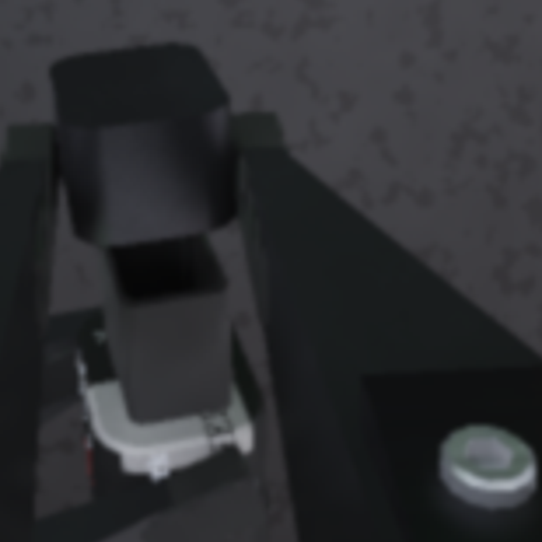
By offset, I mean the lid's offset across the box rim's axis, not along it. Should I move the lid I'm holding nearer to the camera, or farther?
I should move it farther.

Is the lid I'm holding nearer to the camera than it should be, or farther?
It's nearer than it should be.

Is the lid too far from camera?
No

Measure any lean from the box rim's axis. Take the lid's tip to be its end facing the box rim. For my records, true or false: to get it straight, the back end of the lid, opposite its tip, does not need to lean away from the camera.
True

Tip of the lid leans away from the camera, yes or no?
No

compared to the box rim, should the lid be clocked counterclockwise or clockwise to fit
counterclockwise

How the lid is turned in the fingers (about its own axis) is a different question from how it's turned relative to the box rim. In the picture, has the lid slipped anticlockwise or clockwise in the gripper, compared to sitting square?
anticlockwise

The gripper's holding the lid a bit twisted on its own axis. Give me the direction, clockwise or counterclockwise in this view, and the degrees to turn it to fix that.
Clockwise, 7°

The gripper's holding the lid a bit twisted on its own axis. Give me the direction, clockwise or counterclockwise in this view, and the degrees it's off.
Counterclockwise, 7°

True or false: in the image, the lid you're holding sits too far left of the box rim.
True
